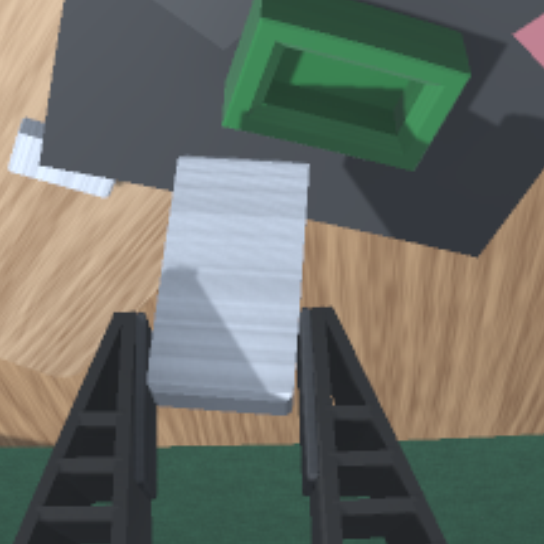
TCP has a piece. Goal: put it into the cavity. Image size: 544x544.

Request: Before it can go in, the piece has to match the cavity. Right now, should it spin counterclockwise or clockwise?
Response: clockwise

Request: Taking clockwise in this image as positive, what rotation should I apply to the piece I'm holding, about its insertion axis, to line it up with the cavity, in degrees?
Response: +17°

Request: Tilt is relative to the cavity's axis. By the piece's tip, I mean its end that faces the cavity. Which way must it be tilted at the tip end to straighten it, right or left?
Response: left

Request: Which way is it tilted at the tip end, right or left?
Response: right

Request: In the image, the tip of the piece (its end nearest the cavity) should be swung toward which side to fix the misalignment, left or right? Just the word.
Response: left

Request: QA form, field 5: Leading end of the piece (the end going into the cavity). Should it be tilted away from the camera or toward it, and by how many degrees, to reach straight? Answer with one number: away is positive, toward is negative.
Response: 12°

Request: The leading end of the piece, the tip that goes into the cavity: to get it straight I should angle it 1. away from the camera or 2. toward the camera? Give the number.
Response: 1

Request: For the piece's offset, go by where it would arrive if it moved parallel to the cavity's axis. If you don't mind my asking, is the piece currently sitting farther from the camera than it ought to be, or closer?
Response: farther

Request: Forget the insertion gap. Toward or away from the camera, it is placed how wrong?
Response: Too far away from the camera

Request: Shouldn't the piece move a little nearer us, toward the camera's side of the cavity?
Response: Yes

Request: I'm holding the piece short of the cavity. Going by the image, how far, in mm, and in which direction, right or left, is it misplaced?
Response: 14 mm, left

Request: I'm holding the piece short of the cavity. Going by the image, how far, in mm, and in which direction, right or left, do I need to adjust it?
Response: 14 mm, right

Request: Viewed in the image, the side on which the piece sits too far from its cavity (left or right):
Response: Left
